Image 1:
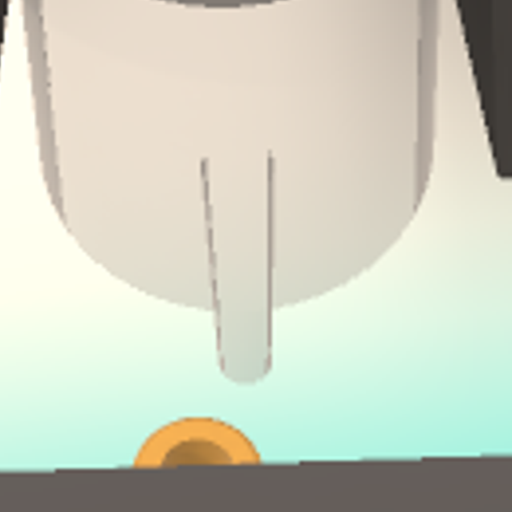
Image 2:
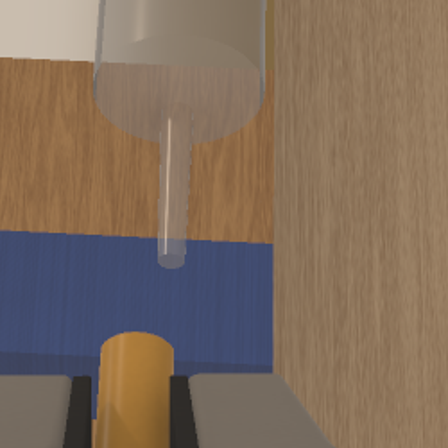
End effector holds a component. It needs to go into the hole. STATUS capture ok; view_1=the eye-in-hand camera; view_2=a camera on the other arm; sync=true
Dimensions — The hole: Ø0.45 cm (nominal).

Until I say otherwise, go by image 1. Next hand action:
Shift the component 3 mm to the left and 1 mm nearer to the camera. Then slide it straight in.
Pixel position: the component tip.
(245, 360)
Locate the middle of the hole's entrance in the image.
(197, 474)
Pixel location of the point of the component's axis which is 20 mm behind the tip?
(237, 173)
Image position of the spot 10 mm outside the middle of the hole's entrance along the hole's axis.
(191, 392)
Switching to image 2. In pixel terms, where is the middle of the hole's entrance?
(137, 348)
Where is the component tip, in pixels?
(170, 261)
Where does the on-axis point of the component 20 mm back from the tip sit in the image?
(177, 117)
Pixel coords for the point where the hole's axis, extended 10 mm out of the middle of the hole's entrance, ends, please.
(141, 269)
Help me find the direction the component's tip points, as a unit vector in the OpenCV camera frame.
[-0.07, 0.87, -0.50]
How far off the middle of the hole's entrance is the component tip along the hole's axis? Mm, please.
12 mm
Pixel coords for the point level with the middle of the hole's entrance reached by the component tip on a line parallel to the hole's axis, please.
(167, 353)
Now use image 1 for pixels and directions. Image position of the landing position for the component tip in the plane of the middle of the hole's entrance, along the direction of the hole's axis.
(249, 456)
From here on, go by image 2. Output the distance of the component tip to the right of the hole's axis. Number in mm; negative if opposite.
3
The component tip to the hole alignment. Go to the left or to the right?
Left
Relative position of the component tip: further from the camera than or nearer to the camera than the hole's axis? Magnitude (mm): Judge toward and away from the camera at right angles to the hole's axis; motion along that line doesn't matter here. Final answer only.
Further, 1 mm
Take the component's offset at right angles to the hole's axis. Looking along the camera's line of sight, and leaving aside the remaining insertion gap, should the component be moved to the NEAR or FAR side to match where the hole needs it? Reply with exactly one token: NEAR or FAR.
NEAR
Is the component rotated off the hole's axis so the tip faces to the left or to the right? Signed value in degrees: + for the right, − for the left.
0.0
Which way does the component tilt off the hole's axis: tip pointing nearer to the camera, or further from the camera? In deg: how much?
Further, 0.1 degrees
